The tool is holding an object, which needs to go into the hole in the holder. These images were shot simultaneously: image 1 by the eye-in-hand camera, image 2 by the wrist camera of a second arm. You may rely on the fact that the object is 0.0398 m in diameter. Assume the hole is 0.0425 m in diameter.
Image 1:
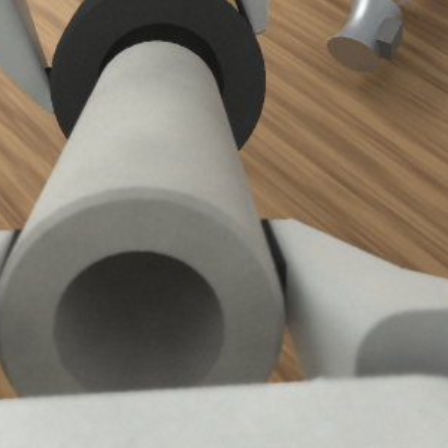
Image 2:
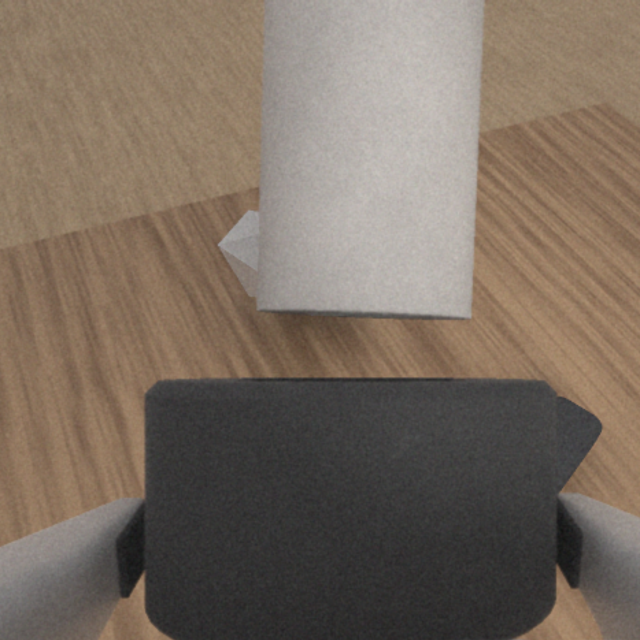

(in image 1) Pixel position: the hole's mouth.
[160, 86]
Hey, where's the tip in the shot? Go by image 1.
[157, 102]
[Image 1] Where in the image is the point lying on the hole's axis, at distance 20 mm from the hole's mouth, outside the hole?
[163, 101]
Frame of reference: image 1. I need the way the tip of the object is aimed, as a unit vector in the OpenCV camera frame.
[-0.04, -0.21, 0.98]
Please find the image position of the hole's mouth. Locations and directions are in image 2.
[351, 379]
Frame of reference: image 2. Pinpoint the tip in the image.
[364, 315]
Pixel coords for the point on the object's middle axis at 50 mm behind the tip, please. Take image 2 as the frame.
[373, 44]
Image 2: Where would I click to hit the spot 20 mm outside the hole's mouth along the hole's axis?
[352, 272]
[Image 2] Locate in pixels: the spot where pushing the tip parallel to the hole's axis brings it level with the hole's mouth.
[364, 379]
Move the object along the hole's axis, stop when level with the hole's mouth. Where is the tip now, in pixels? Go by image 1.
[156, 93]
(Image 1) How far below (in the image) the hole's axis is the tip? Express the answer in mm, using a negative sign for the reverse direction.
2.5
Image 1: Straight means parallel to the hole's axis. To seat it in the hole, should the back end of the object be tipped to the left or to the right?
right
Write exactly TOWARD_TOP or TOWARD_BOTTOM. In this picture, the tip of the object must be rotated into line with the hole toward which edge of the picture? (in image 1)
TOWARD_TOP
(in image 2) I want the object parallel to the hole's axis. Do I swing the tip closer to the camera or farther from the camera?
Closer
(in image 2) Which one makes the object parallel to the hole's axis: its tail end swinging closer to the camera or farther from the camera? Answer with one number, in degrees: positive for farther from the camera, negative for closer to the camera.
3
